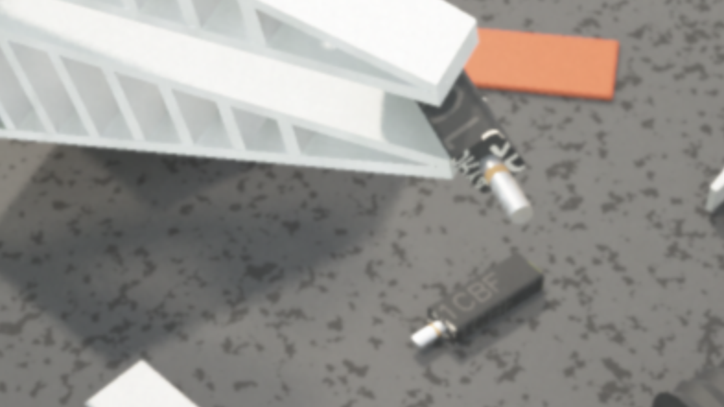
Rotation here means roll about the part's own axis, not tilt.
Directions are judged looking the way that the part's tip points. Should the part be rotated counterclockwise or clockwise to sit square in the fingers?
Counterclockwise
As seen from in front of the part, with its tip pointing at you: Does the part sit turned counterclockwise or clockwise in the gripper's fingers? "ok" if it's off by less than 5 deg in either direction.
Counterclockwise
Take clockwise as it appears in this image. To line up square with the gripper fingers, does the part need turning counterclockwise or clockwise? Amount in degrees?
Clockwise, 20 deg
